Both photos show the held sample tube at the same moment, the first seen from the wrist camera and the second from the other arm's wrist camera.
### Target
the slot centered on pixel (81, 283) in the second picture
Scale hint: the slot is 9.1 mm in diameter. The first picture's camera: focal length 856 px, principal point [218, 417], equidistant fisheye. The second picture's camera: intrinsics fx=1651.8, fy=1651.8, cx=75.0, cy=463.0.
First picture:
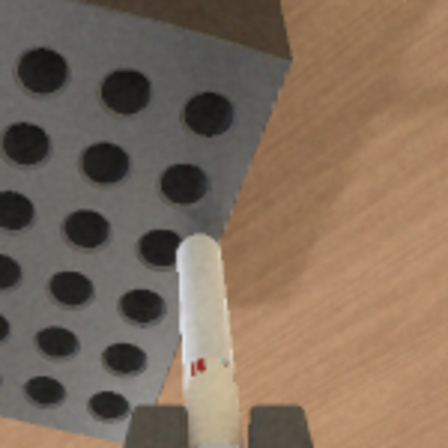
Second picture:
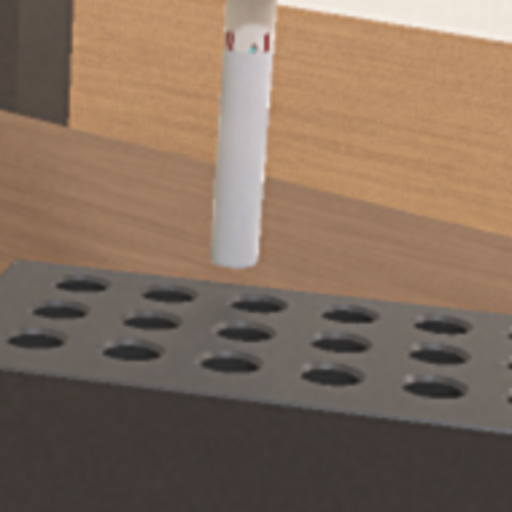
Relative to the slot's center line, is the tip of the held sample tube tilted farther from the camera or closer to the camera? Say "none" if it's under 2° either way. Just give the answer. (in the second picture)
Closer
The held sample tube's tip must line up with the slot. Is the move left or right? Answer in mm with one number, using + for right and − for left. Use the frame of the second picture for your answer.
-26.5
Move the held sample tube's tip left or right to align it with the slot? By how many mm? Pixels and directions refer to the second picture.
Left, 26.5 mm
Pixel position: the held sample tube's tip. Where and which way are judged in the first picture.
[199, 250]
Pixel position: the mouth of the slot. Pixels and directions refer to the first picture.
[209, 116]
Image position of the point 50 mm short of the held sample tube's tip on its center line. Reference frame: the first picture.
[214, 437]
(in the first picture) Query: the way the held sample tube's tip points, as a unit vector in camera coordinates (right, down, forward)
[-0.06, -0.71, 0.70]
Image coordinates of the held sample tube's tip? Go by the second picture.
[233, 262]
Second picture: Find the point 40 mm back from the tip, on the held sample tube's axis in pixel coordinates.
[249, 28]
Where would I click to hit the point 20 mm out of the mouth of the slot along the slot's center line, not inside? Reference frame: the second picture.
[86, 171]
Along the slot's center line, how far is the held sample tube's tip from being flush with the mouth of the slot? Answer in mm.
4.9 mm
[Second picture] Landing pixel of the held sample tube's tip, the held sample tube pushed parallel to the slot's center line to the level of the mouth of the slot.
[231, 289]
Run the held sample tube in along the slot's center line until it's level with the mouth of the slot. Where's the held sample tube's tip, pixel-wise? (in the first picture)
[199, 236]
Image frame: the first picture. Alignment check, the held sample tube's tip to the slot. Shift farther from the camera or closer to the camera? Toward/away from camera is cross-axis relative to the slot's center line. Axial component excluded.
Closer
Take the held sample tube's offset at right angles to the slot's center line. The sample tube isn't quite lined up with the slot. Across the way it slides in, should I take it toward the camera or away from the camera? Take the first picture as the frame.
toward
